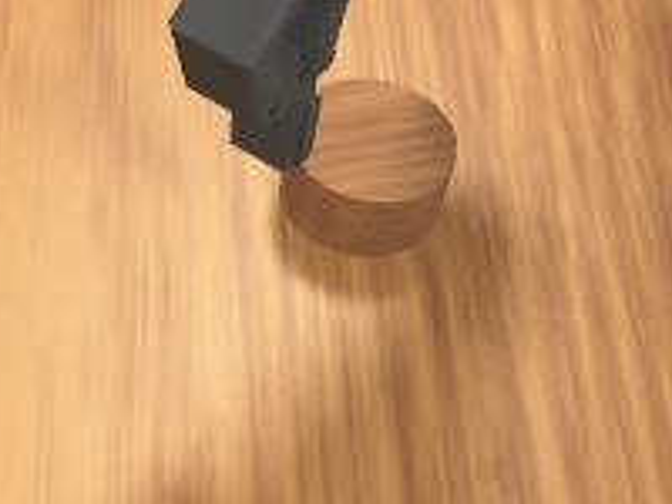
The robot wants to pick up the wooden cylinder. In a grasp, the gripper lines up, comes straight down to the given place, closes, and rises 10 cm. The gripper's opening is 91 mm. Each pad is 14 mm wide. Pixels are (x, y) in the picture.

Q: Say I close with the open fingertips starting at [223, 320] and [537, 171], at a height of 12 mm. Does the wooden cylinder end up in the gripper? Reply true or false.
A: false
